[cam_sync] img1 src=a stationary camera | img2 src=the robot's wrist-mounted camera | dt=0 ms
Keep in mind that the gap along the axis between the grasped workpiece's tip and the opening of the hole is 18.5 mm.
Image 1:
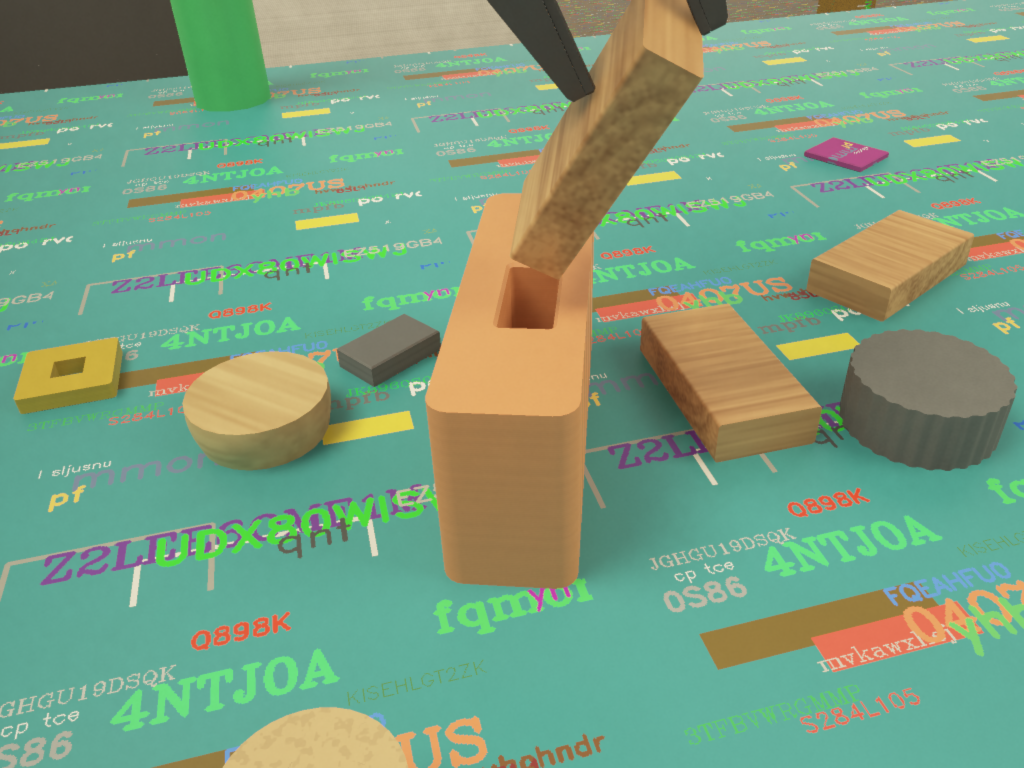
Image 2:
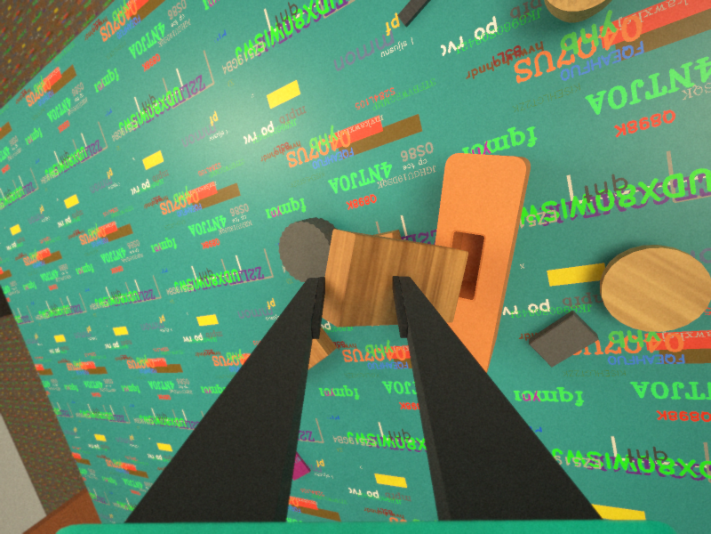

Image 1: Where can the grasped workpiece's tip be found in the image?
x=541, y=227
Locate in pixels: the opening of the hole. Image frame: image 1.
x=530, y=293
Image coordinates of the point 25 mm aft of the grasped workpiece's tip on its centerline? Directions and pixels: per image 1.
x=584, y=161
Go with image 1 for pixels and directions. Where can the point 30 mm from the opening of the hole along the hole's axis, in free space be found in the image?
x=527, y=195
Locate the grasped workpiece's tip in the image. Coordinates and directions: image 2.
x=448, y=283
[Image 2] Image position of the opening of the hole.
x=463, y=266
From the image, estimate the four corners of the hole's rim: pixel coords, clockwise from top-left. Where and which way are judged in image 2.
x=453, y=231, x=484, y=236, x=473, y=301, x=444, y=294
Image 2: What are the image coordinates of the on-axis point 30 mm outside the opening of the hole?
x=450, y=283
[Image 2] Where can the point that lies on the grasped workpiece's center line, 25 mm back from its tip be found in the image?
x=412, y=281
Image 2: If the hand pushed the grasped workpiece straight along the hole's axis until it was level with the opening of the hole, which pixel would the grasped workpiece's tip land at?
x=456, y=273
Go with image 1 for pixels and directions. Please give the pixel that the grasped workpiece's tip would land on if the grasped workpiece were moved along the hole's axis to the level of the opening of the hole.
x=542, y=286
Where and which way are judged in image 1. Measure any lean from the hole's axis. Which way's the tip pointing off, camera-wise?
Away from the camera.
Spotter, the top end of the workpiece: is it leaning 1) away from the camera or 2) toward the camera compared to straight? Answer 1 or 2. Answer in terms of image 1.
2
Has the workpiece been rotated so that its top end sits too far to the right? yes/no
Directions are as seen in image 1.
yes
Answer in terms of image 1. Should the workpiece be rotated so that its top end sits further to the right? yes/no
no
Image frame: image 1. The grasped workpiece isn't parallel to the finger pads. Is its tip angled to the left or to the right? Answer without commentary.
left
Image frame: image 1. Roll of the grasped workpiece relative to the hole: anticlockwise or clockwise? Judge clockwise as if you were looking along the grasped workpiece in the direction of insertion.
anticlockwise
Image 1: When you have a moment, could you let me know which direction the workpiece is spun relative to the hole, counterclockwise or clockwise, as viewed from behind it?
Counterclockwise
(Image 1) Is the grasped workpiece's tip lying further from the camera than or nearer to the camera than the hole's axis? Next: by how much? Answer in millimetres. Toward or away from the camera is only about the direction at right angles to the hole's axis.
4.2 mm further
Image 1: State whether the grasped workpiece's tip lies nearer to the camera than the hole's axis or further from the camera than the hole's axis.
further
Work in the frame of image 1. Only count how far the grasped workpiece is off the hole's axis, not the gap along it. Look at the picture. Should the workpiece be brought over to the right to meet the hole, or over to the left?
left
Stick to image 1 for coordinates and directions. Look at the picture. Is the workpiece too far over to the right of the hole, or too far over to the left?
right
